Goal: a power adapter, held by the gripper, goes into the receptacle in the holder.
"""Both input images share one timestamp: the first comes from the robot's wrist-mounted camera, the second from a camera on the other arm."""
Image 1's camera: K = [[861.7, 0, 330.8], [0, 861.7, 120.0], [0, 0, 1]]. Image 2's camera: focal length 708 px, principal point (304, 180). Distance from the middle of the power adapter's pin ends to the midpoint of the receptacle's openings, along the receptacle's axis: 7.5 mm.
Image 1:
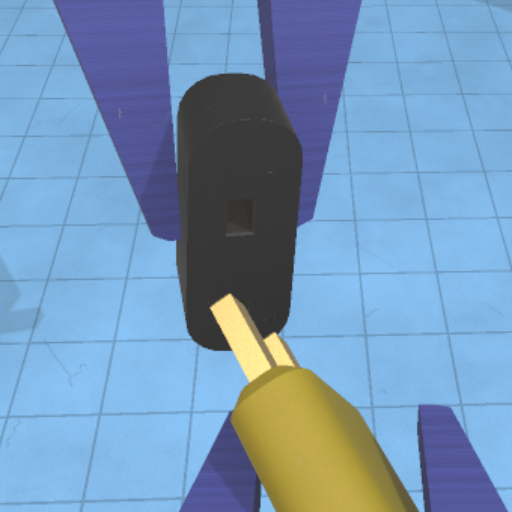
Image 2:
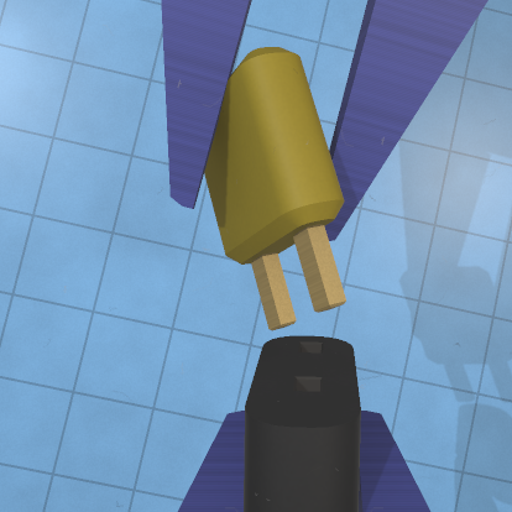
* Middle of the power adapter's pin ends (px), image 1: (249, 323)
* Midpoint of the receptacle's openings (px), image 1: (237, 268)
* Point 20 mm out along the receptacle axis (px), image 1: (257, 344)
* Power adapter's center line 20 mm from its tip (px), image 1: (303, 420)
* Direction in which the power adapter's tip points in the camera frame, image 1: [-0.49, -0.66, 0.56]
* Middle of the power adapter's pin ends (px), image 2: (305, 318)
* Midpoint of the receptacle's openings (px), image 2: (309, 364)
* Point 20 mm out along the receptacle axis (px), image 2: (311, 265)
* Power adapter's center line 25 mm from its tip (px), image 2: (273, 205)
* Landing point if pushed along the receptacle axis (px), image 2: (304, 353)
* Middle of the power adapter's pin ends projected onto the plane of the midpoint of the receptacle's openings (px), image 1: (242, 297)
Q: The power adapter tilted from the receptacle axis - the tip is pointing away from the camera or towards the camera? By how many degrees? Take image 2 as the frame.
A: 18° towards
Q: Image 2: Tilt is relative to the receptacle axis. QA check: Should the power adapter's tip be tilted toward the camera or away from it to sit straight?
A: The tip should be tilted 18° away from the camera.
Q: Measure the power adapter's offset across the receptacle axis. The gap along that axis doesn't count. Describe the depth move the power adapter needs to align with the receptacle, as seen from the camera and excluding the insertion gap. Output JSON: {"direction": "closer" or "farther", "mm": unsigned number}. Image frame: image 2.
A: {"direction": "closer", "mm": 6.6}
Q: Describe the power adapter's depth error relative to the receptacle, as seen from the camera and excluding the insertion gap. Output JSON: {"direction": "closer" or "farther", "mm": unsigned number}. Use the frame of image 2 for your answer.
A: {"direction": "farther", "mm": 6.6}
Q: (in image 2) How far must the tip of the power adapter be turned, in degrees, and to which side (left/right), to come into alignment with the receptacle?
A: 17 degrees, left
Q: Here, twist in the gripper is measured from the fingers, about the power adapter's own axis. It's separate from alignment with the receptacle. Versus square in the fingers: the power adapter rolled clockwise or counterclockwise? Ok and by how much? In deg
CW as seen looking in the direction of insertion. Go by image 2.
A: 18° counterclockwise
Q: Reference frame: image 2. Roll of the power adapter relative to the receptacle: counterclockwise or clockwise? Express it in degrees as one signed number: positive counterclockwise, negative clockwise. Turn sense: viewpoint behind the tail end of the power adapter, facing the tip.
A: +32
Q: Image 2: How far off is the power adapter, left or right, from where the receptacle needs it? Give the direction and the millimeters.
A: 1.0 mm left
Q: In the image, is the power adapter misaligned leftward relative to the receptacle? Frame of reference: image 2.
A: Yes
